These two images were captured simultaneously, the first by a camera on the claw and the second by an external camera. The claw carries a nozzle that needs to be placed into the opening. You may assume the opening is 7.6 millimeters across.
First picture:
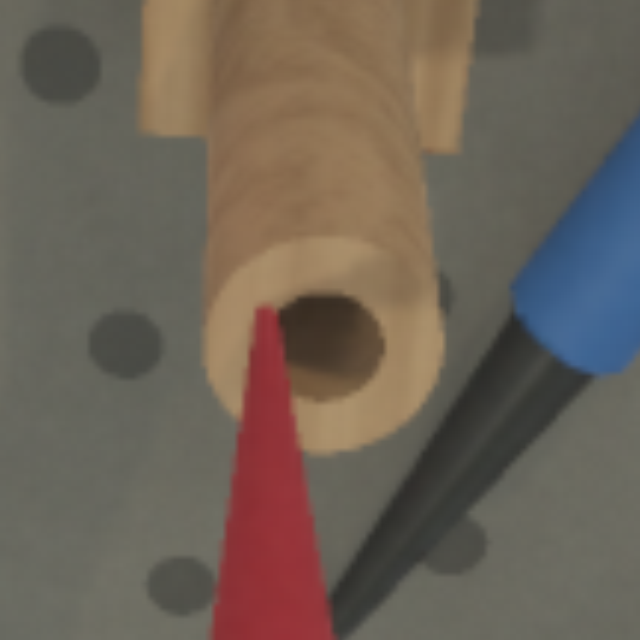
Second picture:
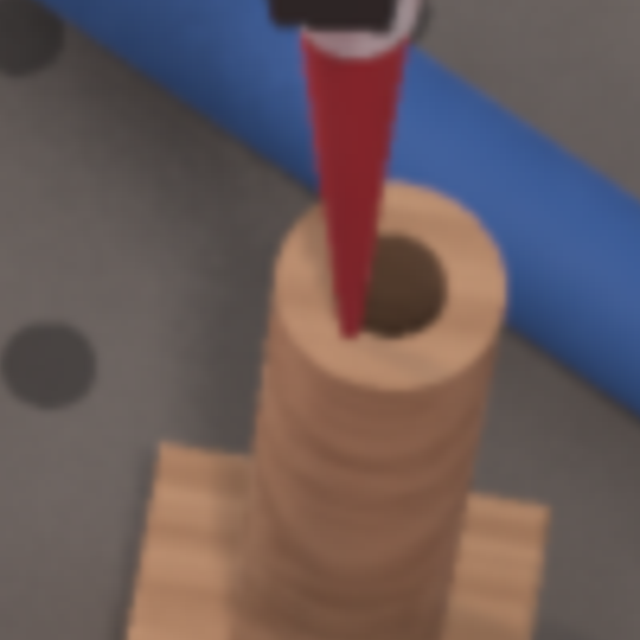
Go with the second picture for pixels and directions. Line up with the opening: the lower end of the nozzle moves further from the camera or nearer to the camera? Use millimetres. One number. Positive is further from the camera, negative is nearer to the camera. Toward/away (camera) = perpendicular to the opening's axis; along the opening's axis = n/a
3.7
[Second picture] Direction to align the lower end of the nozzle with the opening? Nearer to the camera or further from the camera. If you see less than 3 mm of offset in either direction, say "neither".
Further
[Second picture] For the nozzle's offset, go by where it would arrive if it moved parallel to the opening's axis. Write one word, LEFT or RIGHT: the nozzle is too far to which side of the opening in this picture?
LEFT
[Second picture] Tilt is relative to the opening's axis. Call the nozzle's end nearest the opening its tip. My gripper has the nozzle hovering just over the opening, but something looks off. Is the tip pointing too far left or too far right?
Too far right.
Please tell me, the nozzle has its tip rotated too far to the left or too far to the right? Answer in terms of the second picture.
Too far to the right.
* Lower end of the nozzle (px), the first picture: (265, 314)
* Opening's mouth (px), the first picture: (323, 347)
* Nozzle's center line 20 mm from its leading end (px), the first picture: (268, 470)
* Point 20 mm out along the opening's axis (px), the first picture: (331, 523)
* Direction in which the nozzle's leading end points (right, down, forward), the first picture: [0.00, -0.62, 0.79]
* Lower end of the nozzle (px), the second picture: (349, 330)
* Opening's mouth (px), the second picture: (390, 285)
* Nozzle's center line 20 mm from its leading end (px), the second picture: (352, 190)
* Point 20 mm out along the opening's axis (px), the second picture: (412, 146)
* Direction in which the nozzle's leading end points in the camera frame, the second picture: [0.06, 0.44, 0.90]
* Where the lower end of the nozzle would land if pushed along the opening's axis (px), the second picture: (349, 331)
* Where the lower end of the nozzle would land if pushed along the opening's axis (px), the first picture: (265, 313)
